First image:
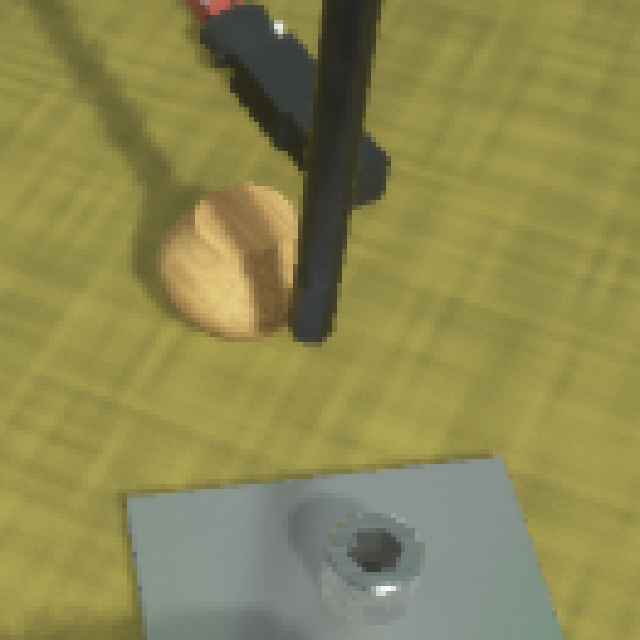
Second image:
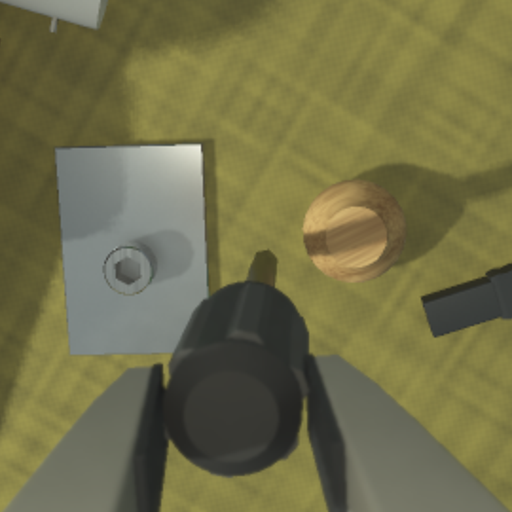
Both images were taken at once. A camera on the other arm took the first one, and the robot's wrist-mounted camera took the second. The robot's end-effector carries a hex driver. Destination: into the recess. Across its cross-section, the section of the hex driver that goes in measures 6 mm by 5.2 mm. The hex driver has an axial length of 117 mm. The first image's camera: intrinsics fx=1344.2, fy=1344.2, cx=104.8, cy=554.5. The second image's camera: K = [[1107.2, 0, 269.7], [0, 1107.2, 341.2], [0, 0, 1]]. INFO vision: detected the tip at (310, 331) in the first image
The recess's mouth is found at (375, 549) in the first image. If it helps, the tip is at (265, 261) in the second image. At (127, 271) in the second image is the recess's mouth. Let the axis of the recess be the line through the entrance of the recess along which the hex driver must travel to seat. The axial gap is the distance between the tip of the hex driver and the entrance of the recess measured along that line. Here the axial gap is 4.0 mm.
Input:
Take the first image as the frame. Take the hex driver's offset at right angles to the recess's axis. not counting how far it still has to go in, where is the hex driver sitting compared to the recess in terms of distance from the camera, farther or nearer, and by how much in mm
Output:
farther, 30 mm
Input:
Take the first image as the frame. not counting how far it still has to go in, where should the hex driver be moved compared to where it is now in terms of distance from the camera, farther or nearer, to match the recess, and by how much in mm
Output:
nearer, 30 mm
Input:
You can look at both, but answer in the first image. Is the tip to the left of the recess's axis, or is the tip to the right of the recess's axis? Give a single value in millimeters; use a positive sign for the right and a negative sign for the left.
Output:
-12
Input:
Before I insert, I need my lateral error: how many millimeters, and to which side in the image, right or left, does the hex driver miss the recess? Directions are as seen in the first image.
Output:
12 mm, left
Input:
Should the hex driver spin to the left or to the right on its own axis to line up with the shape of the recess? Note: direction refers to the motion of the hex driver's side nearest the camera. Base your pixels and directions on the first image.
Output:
right
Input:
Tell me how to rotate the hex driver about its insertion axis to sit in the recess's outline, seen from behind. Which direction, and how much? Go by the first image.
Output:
Counterclockwise, 19 degrees
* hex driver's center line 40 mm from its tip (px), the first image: (343, 68)
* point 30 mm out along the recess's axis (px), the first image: (413, 384)
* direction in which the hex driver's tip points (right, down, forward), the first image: [0.04, 0.55, 0.83]
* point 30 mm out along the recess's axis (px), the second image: (105, 296)
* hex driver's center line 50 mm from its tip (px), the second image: (255, 306)
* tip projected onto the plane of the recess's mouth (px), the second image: (265, 258)
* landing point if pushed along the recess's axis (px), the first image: (307, 352)
